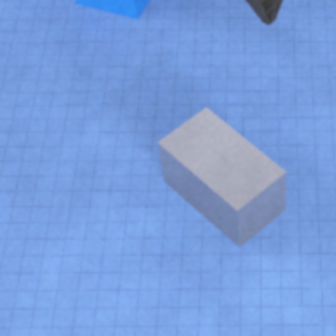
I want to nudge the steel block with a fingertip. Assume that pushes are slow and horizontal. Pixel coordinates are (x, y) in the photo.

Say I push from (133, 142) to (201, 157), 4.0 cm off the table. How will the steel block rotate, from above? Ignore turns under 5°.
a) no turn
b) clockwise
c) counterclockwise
a
